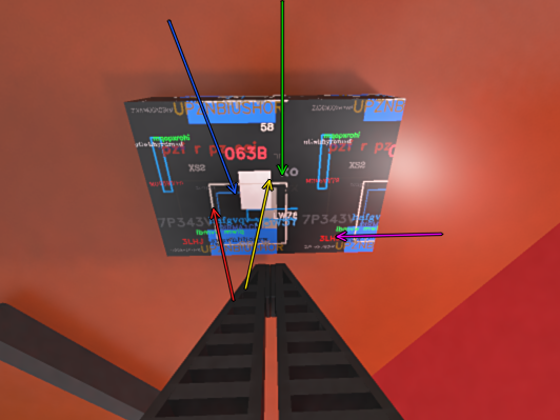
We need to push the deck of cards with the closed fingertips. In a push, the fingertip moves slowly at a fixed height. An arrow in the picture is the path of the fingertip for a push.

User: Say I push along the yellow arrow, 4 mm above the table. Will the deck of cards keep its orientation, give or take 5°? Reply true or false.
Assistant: true

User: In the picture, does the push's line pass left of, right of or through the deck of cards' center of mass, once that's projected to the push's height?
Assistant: Through it

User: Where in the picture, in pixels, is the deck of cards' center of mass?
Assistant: (269, 179)

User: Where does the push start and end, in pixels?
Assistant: From (245, 288) to (269, 180)
